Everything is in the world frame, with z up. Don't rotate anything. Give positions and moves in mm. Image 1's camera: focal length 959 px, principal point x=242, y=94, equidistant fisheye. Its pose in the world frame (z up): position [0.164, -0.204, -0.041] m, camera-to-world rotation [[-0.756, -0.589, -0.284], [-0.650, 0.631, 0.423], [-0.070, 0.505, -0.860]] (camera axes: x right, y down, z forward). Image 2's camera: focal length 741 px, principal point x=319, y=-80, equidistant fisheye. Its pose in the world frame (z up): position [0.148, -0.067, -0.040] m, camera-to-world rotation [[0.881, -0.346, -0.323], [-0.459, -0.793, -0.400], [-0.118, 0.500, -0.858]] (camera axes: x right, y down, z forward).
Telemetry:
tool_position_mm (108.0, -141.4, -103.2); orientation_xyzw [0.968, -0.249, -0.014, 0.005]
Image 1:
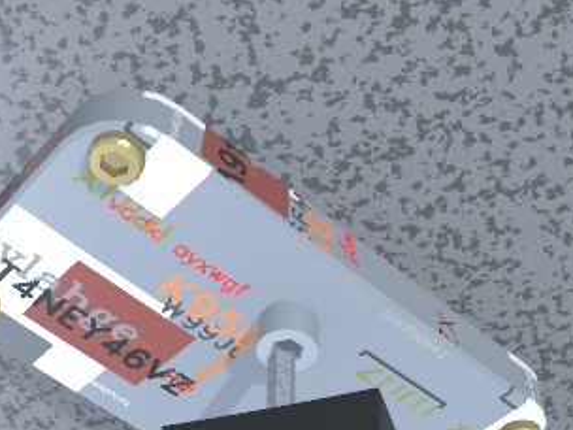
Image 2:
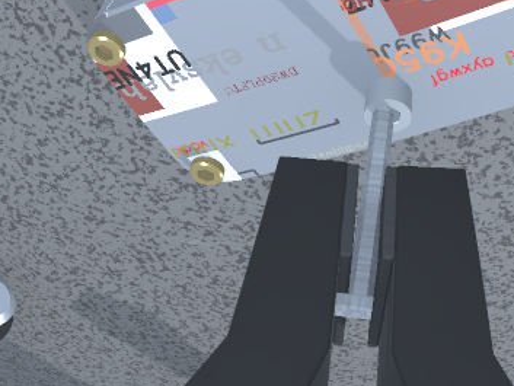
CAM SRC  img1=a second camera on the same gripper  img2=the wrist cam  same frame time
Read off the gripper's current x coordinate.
108.0

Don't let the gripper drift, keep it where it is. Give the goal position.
(108.0, -141.4, -103.2)

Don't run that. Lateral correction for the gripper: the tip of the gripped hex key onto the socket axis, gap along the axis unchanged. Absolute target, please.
(108.2, -142.5, -103.2)
